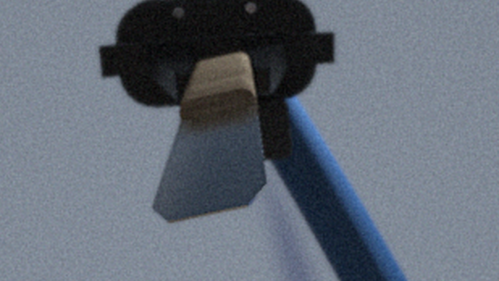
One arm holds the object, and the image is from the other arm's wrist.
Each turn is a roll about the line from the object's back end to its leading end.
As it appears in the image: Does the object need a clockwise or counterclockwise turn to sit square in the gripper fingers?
clockwise
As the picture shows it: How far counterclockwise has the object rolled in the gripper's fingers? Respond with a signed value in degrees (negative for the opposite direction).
9.7
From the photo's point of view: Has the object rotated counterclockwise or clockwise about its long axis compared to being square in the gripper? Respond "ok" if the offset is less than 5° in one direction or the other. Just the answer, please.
counterclockwise
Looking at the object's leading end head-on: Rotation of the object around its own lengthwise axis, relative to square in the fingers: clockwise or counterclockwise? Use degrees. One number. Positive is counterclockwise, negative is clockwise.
9.7
